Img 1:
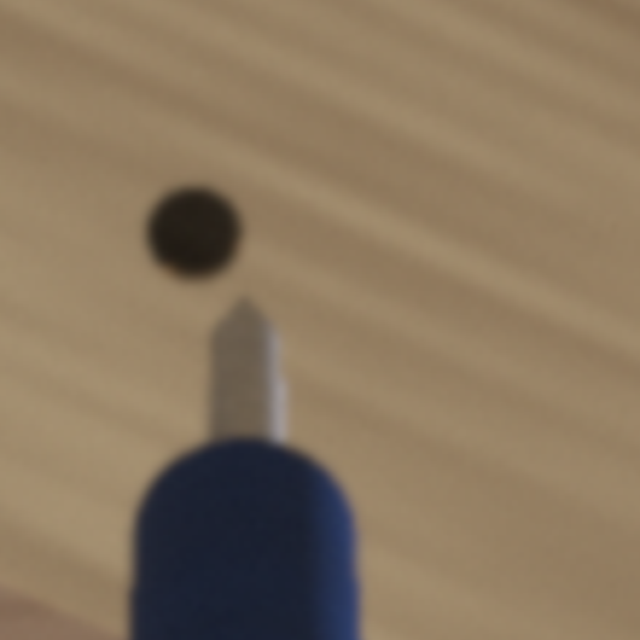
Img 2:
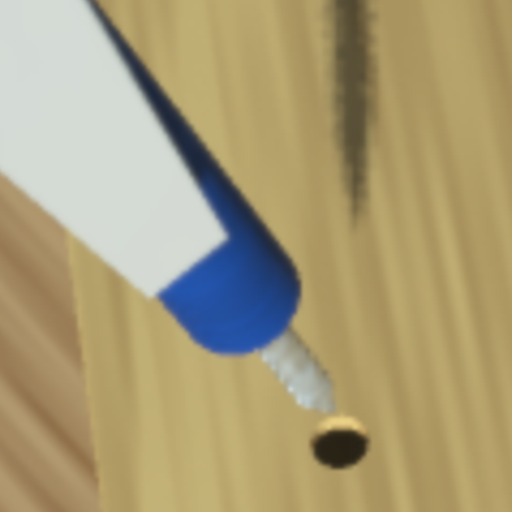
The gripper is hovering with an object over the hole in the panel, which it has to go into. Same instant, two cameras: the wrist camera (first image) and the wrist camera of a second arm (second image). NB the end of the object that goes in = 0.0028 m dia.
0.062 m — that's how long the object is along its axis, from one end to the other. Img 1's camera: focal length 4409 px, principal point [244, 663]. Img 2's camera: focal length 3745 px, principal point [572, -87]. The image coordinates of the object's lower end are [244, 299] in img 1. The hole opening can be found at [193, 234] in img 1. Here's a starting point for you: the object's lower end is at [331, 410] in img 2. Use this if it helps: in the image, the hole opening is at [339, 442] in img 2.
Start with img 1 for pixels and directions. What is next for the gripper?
Swing the object's back end 2.4° to the right and 13.4° toward the top of the picture, pivoting on its tip. Shift the object 1.7 mm to the left and 1.1 mm toward the top of the picture. Then guide it straight in.
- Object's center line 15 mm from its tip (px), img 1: [244, 470]
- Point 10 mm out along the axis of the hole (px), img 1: [201, 280]
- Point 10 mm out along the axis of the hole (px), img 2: [329, 375]
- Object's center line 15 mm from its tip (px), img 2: [265, 327]
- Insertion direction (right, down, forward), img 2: [0.02, 0.57, 0.82]
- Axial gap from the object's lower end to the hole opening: 8.7 mm
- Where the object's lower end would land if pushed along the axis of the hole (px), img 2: [340, 468]
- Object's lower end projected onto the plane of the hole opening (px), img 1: [235, 259]
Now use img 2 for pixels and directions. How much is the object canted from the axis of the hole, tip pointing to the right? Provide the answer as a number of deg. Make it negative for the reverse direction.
13.1
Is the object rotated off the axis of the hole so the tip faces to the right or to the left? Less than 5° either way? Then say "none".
Right
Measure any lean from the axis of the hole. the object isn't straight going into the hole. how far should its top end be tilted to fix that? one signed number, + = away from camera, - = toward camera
+3.8°
